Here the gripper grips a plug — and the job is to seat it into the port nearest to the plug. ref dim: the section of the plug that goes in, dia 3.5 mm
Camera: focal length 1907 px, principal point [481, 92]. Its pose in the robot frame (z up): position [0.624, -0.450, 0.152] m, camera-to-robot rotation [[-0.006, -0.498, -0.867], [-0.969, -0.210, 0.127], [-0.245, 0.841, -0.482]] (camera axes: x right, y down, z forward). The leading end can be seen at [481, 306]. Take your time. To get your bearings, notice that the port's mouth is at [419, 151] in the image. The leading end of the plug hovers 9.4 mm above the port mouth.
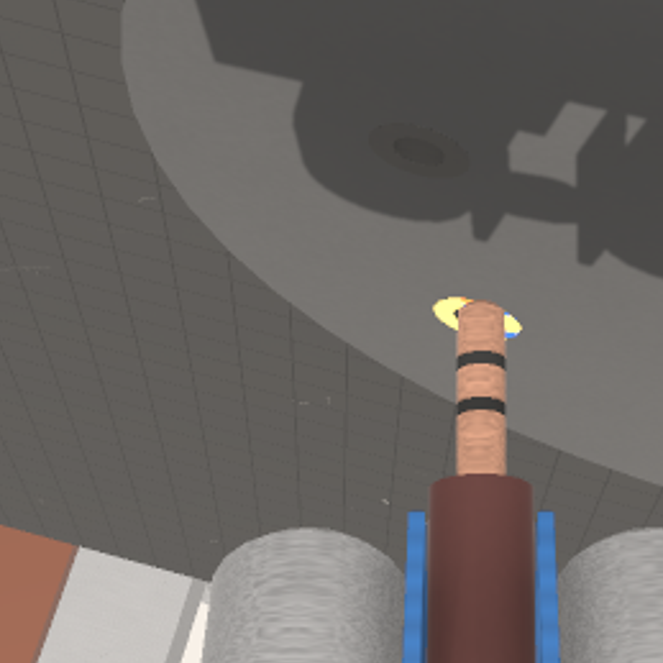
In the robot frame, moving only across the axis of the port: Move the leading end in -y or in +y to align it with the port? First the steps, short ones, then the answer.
Move right ≈ -7.7 mm, along [-0.14, -0.99, 0.00]
Move away from the camera ≈ -3.1 mm, along [-0.99, 0.14, 0.00]
y: -7.7 × -0.99 + -3.1 × 0.14 = 7.2 mm
Final answer: +y

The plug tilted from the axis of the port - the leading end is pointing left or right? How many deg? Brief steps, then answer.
Leading end at [481, 306]
20 mm back along its center line: [481, 574]
If it were straight, that would be at [410, 564]
The difference has a component of 70.7 px right
At about 14.44 px/mm, that's 70.7 / 14.44 = 4.9 mm
Its rear end leans asin(4.9 / 20) = 14° that way, so its leading end points left
Final answer: 14° left

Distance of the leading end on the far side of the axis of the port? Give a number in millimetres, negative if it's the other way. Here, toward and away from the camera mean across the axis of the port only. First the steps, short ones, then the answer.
Leading end at [481, 306], port at [419, 151]
Gap along the axis ≈ 9.4 mm
Pushed straight in, it lands at [511, 196]
Its miss has a component of 17.8 px away from the camera
Scale that way ≈ 5.84 px/mm
Offset = 17.8 / 5.84 = 3.0 mm
Final answer: 3.0

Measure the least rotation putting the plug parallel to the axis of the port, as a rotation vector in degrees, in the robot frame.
[-14, 1, 0]

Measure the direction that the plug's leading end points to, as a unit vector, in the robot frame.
[0.01, 0.25, -0.97]
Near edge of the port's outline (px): [421, 139]
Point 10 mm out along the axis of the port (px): [383, 268]
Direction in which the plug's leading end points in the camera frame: [0.00, -0.87, 0.49]
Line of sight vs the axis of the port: 63°
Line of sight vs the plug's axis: 67°
